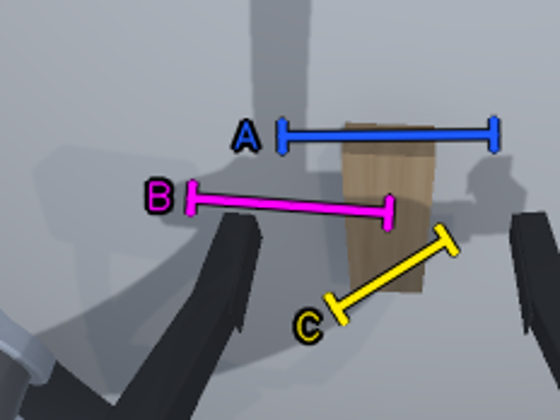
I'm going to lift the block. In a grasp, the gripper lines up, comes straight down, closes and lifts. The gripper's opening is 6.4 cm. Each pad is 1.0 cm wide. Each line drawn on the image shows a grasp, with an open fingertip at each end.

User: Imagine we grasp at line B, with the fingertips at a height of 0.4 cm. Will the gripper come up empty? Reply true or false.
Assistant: true
